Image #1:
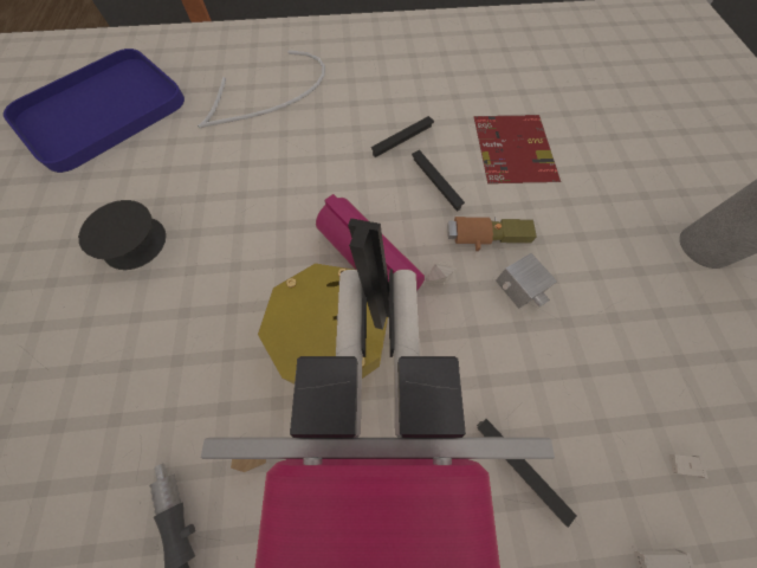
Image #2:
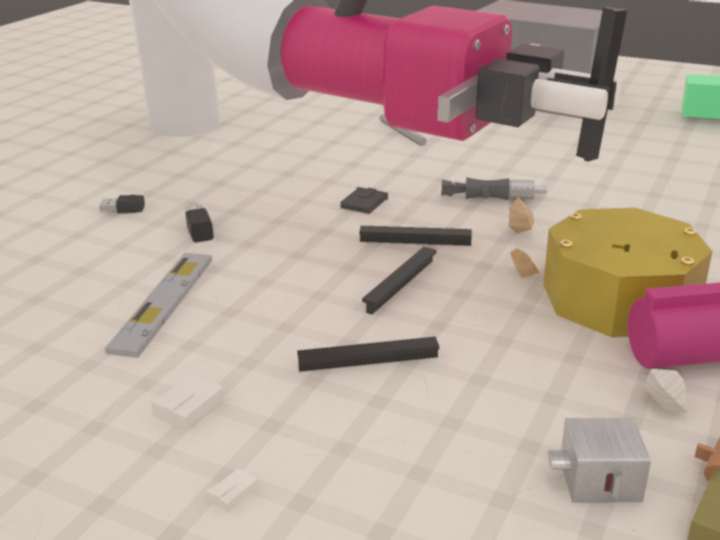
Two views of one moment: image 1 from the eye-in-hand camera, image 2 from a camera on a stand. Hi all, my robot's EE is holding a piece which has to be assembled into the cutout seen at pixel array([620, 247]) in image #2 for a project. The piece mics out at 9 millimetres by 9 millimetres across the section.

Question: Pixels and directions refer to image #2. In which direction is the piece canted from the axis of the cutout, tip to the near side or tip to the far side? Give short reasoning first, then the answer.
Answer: Tip at (585, 157)
50 mm back along its center line: (604, 56)
If it were straight, that would be at (597, 57)
The difference has a component of 2.2 px to the far side
At about 0.58 px/mm, that's 2.2 / 0.58 = 3.8 mm
Its top leans asin(3.8 / 50) = 4° that way, so its tip points to the near side
Answer: Near side
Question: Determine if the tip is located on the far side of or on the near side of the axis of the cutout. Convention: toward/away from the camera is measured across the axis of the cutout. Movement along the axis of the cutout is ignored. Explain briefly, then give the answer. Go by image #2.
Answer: Image #2: tip at (585, 157), cutout at (620, 247)
Image #1: tip at (381, 320), cutout at (340, 321)
Let g be the gap along the axis, d the offset away from image #2's camera, and s the offset to the right in image #2
s ≈ -23.3 mm
In image #2 it looks 41.6 mm out along the axis: 0.89 g + 0.45 d + 0.01 s = 41.6
In image #1 it looks 18.5 mm across the axis (right is positive): -1.0 d + 0.09 s = 18.5
Solving: g = 57.4 mm, d = -20.6 mm
Answer: Near side
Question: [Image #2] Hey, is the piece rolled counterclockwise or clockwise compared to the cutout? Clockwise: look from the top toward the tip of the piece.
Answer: Clockwise
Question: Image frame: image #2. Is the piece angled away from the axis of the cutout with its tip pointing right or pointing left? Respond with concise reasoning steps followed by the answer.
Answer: Tip at (585, 157)
50 mm back along its center line: (604, 56)
If it were straight, that would be at (597, 57)
The difference has a component of 7.2 px right
At about 2.2 px/mm, that's 7.2 / 2.2 = 3.3 mm
Its top leans asin(3.3 / 50) = 4° that way, so its tip points left
Answer: Left
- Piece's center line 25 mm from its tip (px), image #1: (376, 299)
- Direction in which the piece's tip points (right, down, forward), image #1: [0.09, 0.44, 0.90]
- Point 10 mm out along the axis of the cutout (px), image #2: (623, 230)
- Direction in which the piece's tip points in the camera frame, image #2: [-0.06, 0.90, 0.44]
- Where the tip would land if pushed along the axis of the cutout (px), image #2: (573, 259)
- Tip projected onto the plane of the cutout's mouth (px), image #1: (380, 346)
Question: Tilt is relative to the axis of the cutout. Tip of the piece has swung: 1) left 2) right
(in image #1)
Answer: 2
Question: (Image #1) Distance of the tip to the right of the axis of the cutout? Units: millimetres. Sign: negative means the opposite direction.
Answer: 22.3
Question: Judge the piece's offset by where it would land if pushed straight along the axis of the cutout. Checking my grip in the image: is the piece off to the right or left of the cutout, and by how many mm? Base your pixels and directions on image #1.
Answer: Right, 22.3 mm
